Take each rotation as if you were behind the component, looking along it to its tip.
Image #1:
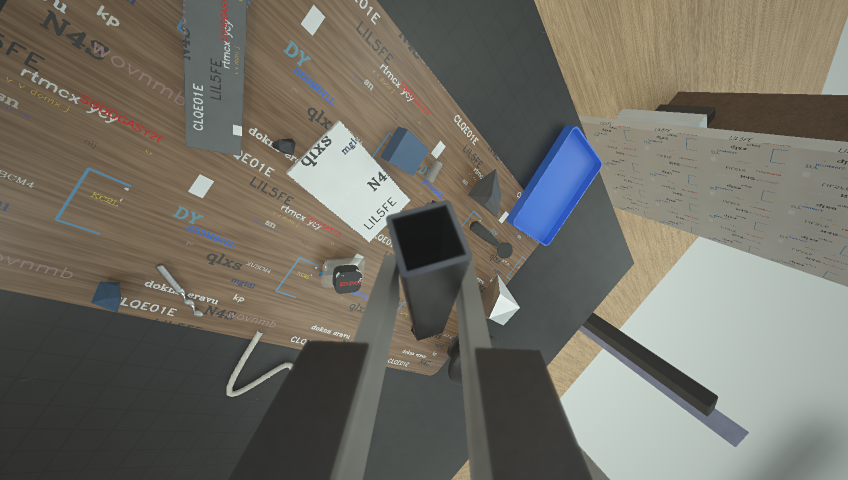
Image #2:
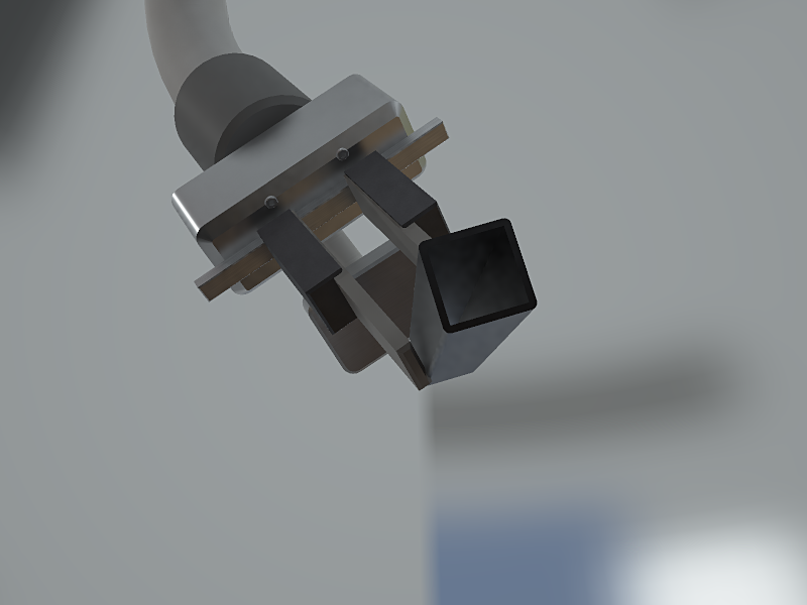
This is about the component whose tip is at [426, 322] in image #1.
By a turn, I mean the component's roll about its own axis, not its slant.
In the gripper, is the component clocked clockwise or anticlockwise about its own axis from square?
anticlockwise

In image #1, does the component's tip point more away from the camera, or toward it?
away
